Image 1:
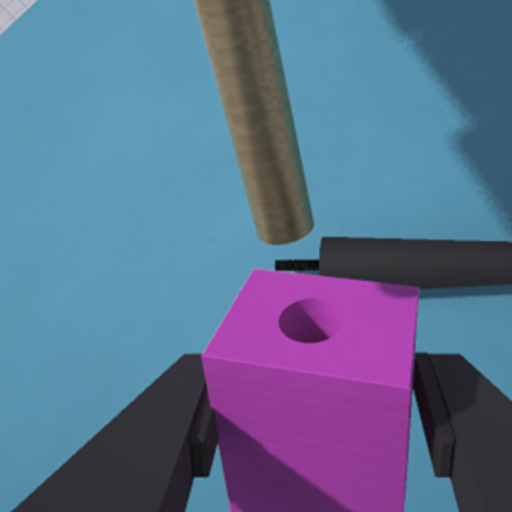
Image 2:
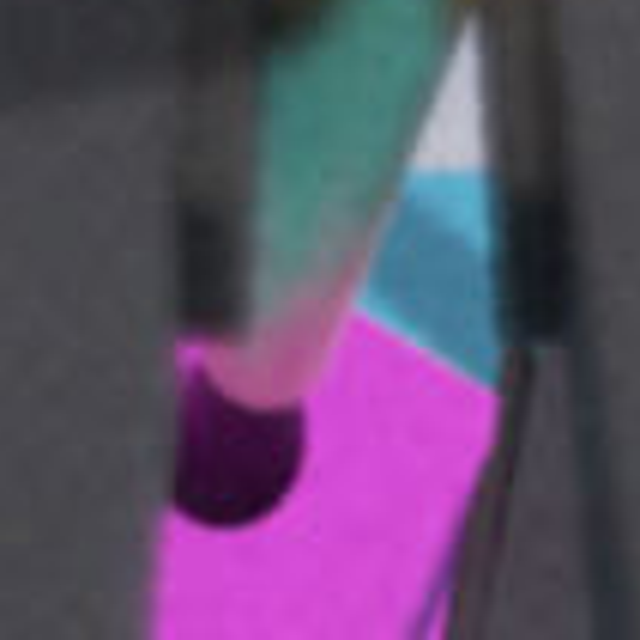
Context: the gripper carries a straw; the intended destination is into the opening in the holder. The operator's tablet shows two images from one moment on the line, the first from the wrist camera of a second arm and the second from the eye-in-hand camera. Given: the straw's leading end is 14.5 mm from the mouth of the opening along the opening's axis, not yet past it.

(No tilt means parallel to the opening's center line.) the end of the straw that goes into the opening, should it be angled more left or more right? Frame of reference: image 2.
right
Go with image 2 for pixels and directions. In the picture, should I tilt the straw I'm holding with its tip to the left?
No
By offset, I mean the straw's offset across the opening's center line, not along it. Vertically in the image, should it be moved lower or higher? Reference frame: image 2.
Lower
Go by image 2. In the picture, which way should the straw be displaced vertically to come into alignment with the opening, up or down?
Down
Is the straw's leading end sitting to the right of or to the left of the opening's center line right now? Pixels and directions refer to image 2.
Right
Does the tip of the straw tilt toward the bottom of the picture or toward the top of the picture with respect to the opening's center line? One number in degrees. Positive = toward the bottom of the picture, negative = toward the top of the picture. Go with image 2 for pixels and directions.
-1
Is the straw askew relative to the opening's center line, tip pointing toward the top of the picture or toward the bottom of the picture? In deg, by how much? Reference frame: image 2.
1° up
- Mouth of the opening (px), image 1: (311, 319)
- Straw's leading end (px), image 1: (285, 227)
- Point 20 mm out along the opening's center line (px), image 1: (303, 176)
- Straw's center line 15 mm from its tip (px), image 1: (255, 98)
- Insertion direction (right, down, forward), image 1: [0.03, 0.90, 0.43]
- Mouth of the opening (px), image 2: (227, 436)
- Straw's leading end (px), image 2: (268, 327)
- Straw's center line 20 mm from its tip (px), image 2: (315, 175)
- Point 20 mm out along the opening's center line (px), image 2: (204, 311)
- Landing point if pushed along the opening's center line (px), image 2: (278, 416)
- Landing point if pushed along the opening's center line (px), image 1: (293, 328)
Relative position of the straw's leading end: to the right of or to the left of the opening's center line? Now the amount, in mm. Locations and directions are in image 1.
2.3 mm left
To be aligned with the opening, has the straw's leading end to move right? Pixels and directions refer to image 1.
Yes
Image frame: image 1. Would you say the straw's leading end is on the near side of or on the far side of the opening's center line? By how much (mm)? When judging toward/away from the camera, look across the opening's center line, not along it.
1.4 mm to the near side
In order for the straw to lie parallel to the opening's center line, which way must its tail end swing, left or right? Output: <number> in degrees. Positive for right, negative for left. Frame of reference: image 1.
7
